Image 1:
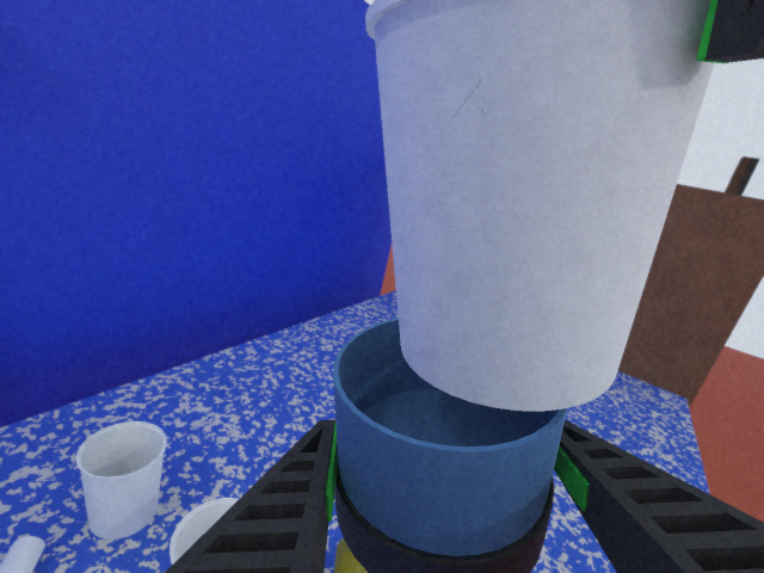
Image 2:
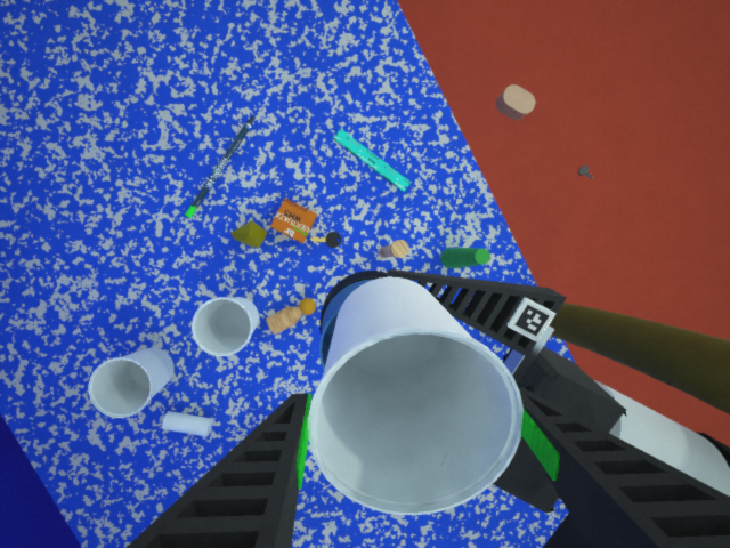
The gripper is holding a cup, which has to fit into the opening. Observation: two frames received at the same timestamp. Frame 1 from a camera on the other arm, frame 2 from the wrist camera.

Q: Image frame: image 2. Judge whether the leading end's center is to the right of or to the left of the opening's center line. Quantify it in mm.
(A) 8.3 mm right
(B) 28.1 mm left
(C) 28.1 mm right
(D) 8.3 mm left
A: A
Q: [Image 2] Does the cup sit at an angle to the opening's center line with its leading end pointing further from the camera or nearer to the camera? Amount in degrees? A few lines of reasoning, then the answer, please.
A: If it were straight, the cup would be seen about 23° from end-on
It's seen about 24° from end-on
Its rear end leans 24 - 23 = 1° further from the camera, so its leading end points nearer to the camera
Final answer: 1° nearer
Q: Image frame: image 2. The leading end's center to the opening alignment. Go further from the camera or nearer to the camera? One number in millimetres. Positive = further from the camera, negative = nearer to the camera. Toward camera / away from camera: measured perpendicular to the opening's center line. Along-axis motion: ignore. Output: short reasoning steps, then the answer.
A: Image 2: leading end at (389, 328), opening at (377, 350)
Image 1: leading end at (500, 343), opening at (445, 364)
Let g be the gap along the axis, d the offset away from image 2's camera, and s the offset to the right in image 2
s ≈ 8.3 mm
In image 2 it looks -8.4 mm out along the axis: 0.43 g + 0.9 d - 0.05 s = -8.4
In image 1 it looks 6.8 mm out along the axis: 0.84 g - 0.45 d - 0.31 s = 6.8
Solving: g = 5.1 mm, d = -11.3 mm
Final answer: +11.3
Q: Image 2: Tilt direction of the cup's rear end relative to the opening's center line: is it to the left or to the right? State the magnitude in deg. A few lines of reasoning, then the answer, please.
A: Leading end at (389, 328)
50 mm back along its center line: (405, 387)
If it were straight, that would be at (408, 383)
The difference has a component of 4.0 px to the left
At about 2.94 px/mm, that's 4.0 / 2.94 = 1.4 mm
Its rear end leans asin(1.4 / 50) = 2° that way, so its leading end points to the right
Final answer: 2° left
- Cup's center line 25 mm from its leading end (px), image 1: (509, 249)
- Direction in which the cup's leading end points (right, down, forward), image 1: [0.04, 0.93, 0.38]
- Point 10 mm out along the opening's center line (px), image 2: (379, 359)
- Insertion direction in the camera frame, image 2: [-0.04, -0.23, 0.97]
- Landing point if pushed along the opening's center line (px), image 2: (388, 325)
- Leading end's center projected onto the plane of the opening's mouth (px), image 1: (498, 360)
